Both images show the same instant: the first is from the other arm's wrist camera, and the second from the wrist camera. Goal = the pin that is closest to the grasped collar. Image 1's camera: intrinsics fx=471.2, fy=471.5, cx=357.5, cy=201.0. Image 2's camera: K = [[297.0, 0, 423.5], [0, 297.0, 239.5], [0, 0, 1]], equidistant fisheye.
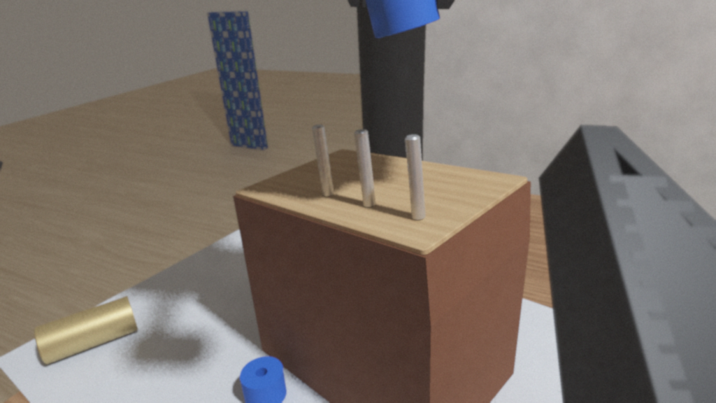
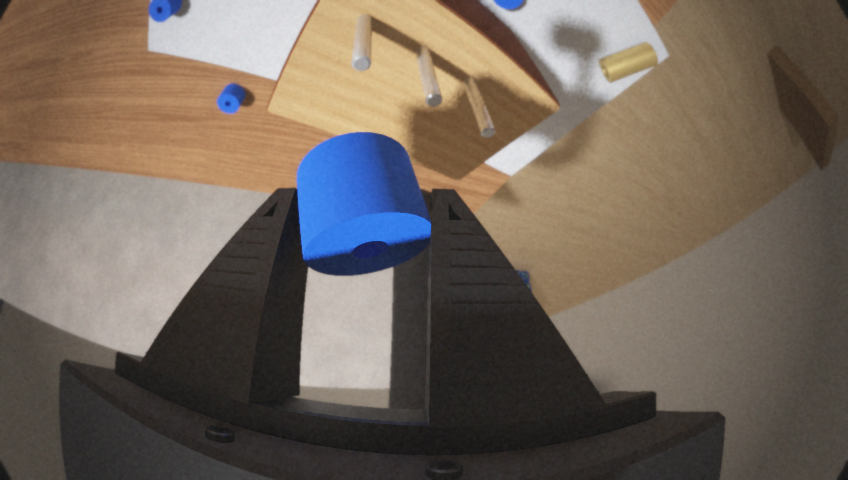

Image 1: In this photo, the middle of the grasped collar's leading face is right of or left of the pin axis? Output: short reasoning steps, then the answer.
Leading end at (407, 28), pin at (412, 136)
Gap along the axis ≈ 45.8 mm
Pushed straight on, it lands at (415, 134)
Its miss has a component of 3.4 px right
Scale that way ≈ 2.22 px/mm
Offset = 3.4 / 2.22 = 1.5 mm
Answer: right

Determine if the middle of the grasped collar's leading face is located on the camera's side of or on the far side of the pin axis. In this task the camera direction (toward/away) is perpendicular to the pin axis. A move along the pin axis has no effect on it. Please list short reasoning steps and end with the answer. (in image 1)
Image 1: leading end at (407, 28), pin at (412, 136)
Image 2: leading end at (354, 173), pin at (361, 64)
Let g be the gap along the axis, d the offset away from image 1's camera, and s the offset to the right in image 1
s ≈ 1.5 mm
In image 1 it looks 44.9 mm out along the axis: 0.97 g + 0.26 d = 44.9
In image 2 it looks 26.1 mm out along the axis: 0.52 g + 0.84 d + 0.15 s = 26.1
Solving: g = 45.6 mm, d = 2.6 mm
Answer: far side

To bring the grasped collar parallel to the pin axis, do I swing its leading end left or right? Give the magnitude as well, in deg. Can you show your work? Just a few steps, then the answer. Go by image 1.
Leading end at (407, 28)
10 mm back along its center line: (401, 3)
If it were straight, that would be at (405, 2)
The difference has a component of 3.9 px left
At about 2.45 px/mm, that's 3.9 / 2.45 = 1.6 mm
Its tail end leans asin(1.6 / 10) = 9° that way, so its leading end points right
Answer: left, 9°
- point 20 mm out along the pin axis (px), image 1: (408, 91)
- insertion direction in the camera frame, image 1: [0.12, 0.92, 0.38]
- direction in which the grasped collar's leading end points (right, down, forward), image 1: [0.28, 0.89, 0.36]
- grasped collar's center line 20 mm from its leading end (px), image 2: (369, 246)
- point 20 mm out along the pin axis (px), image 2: (359, 99)
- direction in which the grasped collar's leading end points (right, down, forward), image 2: [-0.28, -0.87, 0.40]
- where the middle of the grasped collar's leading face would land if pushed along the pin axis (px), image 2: (357, 71)

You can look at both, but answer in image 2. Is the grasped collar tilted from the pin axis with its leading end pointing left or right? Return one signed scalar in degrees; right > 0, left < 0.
-9

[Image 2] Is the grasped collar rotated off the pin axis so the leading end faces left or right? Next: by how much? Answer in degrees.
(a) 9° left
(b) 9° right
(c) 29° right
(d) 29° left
a
